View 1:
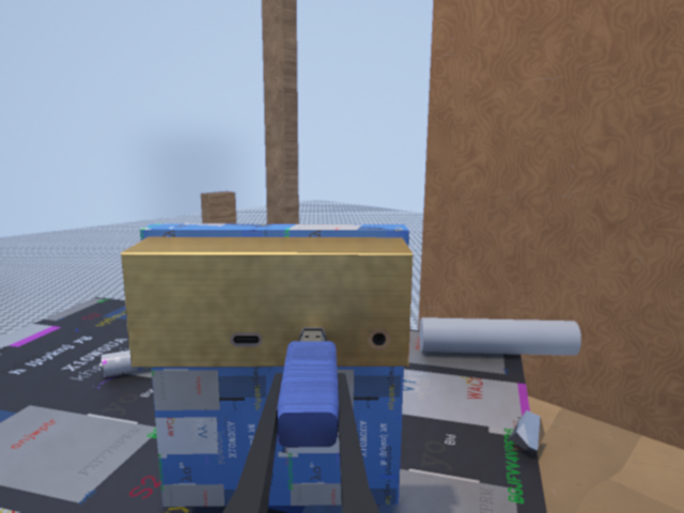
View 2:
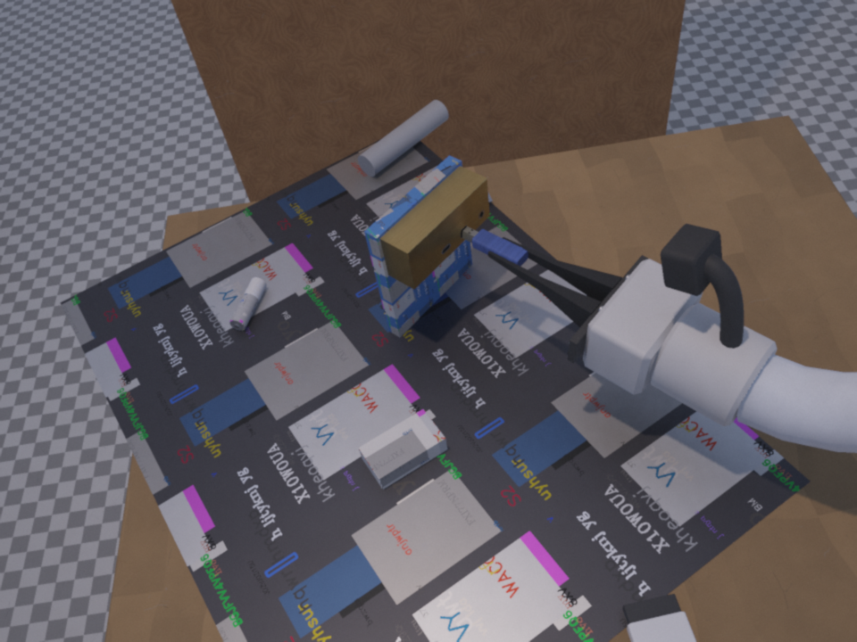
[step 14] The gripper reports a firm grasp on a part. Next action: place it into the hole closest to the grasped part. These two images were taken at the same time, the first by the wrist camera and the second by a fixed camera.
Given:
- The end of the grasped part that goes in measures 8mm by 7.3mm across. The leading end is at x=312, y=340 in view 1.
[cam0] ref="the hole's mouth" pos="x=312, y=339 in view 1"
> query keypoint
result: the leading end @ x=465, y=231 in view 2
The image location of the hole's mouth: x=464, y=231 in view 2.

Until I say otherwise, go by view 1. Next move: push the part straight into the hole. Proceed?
Yes. It's lined up and straight, so push it straight in.
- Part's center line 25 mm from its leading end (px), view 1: x=310, y=374
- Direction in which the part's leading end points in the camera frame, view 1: [-0.02, -0.24, 0.97]
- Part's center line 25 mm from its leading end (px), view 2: x=491, y=244
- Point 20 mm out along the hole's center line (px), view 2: x=484, y=241
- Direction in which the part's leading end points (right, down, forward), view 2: [-0.77, -0.44, 0.47]
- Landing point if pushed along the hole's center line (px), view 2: x=464, y=231
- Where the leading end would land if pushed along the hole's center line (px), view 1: x=312, y=339
